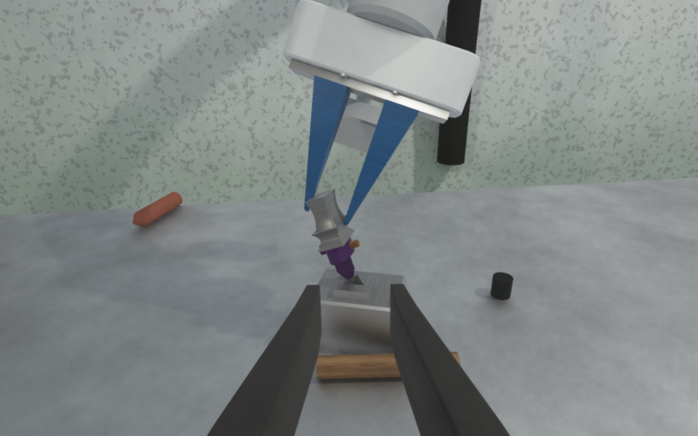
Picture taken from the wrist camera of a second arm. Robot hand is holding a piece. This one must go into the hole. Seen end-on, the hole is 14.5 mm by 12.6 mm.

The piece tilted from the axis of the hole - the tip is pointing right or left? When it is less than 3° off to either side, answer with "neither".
Right
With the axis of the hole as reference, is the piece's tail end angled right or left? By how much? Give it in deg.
18° left
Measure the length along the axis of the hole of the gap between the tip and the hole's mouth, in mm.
1.0
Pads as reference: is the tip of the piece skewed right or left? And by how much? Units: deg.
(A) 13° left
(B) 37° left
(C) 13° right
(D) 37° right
D
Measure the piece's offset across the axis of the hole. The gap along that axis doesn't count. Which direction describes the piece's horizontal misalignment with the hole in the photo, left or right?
Left
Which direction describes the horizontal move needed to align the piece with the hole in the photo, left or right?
Right
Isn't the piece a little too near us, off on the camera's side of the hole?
No
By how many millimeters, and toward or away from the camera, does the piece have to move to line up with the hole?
3.9 mm toward the camera.
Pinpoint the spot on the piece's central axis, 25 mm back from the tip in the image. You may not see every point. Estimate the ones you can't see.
(338, 244)
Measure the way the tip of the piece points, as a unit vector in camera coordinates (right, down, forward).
[0.33, 0.92, 0.20]
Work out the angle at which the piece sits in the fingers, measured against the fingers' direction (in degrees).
38
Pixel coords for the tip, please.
(350, 276)
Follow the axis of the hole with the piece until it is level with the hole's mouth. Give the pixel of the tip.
(350, 278)
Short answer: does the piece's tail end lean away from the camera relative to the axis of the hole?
Yes
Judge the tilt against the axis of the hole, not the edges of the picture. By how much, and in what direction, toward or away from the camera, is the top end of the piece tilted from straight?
11° away from the camera
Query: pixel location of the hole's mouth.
(354, 281)
